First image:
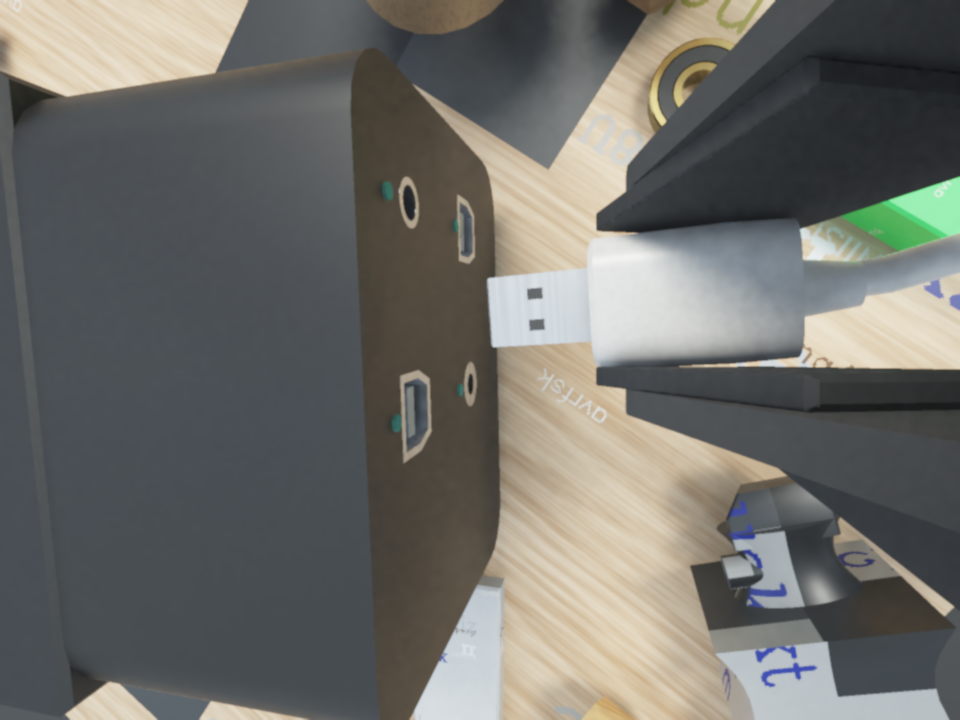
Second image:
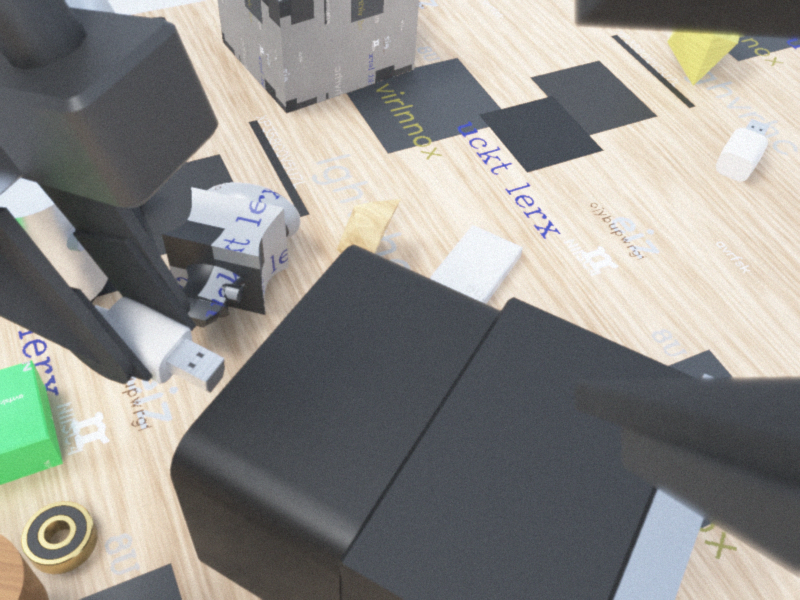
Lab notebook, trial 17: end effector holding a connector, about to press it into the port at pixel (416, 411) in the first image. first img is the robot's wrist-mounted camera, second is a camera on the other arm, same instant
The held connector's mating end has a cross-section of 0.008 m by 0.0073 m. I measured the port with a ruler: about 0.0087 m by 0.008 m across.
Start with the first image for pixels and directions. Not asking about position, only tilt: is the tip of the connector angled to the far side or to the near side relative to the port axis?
far side

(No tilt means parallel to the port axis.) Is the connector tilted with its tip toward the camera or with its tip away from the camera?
It's tilted 6° with its tip away from the camera.

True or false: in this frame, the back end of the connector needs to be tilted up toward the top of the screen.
False

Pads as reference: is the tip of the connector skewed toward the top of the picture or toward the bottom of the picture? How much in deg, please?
3 degrees down

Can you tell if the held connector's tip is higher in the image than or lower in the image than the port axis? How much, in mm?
12.5 mm higher
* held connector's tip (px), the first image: (498, 313)
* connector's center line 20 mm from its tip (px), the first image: (669, 299)
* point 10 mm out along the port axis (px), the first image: (491, 413)
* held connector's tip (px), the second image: (216, 378)
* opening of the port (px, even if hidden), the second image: (281, 360)
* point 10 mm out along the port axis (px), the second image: (249, 344)
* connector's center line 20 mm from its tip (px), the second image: (149, 343)
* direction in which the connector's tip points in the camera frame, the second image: [0.89, 0.43, -0.18]
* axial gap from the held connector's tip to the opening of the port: 10.9 mm
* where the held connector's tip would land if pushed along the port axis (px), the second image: (252, 397)
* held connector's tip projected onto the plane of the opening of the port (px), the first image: (415, 314)
